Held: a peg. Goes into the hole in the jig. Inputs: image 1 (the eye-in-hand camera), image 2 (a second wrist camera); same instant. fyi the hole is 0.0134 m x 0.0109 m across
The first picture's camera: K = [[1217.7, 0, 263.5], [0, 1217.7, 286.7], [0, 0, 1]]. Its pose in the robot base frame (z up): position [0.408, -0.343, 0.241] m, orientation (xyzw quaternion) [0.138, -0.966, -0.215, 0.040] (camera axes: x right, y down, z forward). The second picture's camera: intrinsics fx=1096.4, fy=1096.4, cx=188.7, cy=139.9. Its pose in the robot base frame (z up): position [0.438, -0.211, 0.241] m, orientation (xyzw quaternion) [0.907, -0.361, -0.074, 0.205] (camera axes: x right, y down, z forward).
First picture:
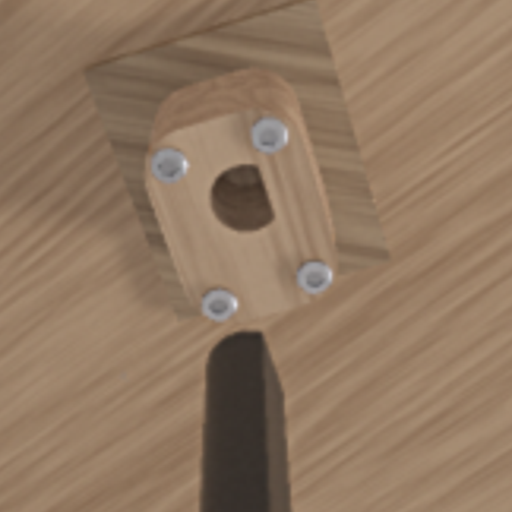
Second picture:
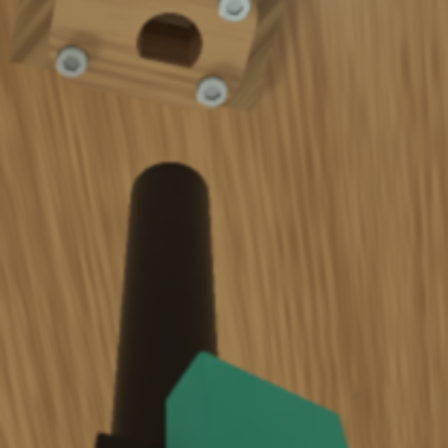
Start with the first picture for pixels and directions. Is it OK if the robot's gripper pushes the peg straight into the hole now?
Yes. It's lined up and straight, so guide it straight in.
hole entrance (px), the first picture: (245, 198)
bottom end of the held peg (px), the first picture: (249, 368)
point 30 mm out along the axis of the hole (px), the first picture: (246, 265)
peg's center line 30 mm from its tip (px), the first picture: (251, 498)
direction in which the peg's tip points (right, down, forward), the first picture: [-0.02, -0.43, 0.90]
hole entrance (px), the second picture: (169, 44)
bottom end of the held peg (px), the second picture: (169, 197)
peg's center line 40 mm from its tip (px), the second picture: (167, 359)
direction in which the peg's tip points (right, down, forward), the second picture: [-0.01, -0.43, 0.90]
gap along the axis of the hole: 64.9 mm
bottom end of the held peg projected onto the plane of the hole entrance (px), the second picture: (170, 46)
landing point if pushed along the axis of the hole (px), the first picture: (247, 196)
